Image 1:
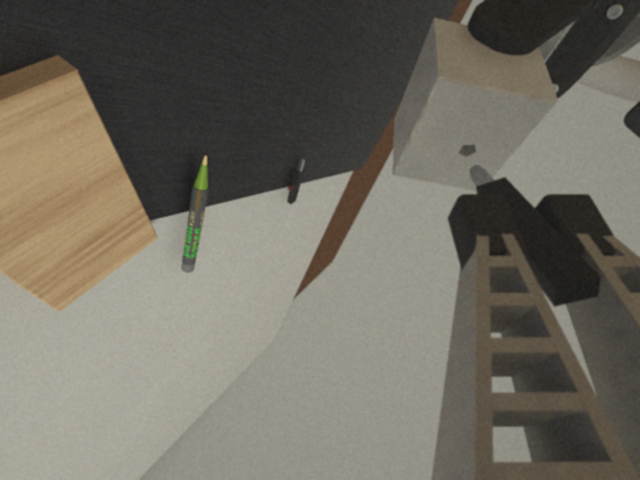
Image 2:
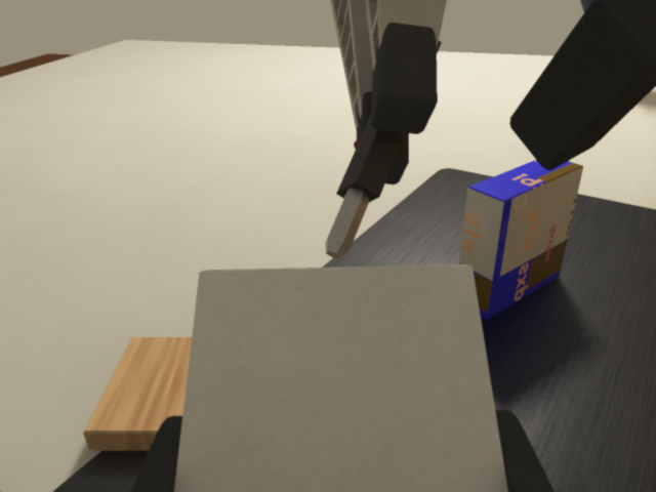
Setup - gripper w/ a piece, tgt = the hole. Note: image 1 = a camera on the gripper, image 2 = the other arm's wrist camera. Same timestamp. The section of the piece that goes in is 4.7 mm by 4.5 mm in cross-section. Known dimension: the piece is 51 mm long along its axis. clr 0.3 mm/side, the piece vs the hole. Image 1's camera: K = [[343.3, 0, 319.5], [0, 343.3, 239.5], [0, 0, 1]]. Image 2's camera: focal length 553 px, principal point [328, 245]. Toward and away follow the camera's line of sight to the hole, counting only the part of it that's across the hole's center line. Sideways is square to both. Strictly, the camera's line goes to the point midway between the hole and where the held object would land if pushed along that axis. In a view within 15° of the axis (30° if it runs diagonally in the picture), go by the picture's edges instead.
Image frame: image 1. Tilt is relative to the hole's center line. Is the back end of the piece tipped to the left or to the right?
right
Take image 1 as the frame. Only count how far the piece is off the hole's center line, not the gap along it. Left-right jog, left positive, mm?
1 mm
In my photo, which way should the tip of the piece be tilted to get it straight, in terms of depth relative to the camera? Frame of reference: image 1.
Toward the camera
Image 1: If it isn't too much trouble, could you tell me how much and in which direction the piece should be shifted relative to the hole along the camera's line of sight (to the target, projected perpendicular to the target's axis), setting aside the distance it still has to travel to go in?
1 mm away from the camera
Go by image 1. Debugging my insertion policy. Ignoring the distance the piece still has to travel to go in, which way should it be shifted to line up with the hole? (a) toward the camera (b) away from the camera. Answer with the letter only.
b
